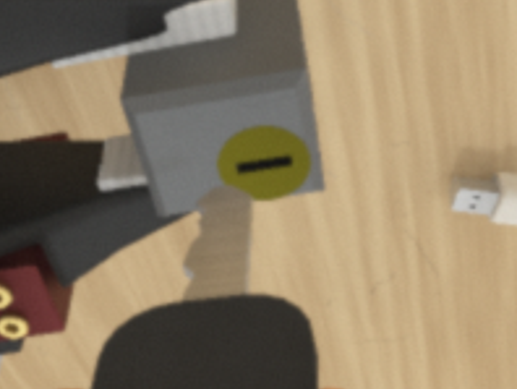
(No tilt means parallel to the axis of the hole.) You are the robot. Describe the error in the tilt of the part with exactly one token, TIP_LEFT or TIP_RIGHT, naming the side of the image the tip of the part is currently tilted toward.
TIP_RIGHT

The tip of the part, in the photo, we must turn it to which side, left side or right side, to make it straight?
left

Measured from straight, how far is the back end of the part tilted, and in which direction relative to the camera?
3°, toward the camera

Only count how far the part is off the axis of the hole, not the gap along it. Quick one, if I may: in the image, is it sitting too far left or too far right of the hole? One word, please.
left

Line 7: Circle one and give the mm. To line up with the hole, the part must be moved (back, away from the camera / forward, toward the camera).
Back, away from the camera, 4.3 mm

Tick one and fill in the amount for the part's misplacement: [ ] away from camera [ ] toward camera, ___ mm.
Toward camera, 4.3 mm
